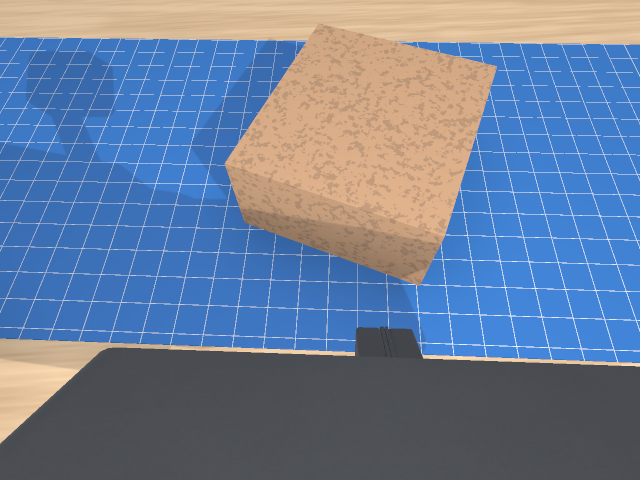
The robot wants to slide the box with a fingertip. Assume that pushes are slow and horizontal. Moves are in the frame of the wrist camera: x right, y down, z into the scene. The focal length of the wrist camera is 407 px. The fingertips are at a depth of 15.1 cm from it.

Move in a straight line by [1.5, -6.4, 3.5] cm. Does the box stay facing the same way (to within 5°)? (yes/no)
no

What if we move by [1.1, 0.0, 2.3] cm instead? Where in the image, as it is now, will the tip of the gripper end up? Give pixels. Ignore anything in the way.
[399, 327]

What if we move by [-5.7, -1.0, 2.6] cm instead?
[242, 303]
